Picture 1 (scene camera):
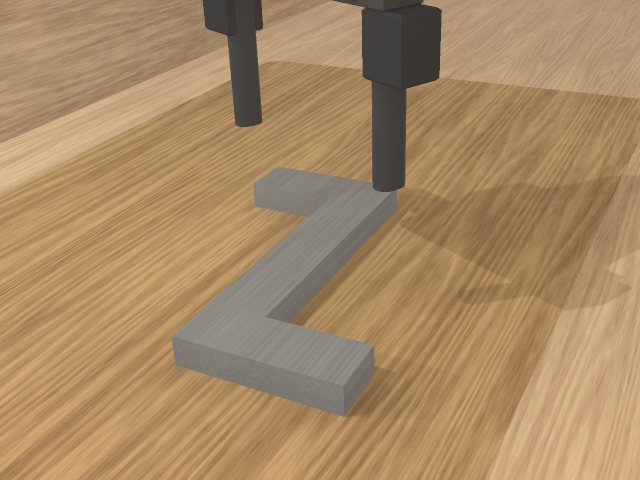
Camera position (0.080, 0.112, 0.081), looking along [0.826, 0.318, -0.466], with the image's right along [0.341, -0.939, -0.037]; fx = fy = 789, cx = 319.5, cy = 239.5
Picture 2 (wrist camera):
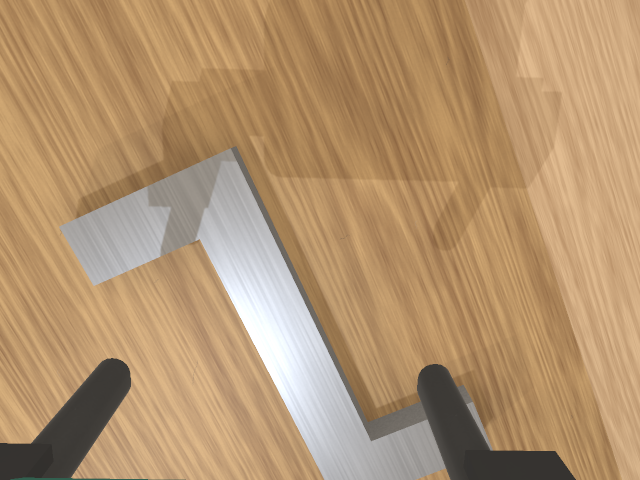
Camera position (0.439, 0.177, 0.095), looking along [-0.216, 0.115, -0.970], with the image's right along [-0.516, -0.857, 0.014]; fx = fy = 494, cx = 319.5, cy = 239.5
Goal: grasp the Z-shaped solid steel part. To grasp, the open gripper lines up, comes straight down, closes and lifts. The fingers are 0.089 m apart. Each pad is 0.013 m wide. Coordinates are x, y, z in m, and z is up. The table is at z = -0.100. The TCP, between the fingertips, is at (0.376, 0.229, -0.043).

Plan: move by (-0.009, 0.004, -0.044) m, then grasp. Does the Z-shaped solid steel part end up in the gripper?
No

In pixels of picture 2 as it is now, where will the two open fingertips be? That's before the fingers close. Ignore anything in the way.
(176, 344) and (398, 348)
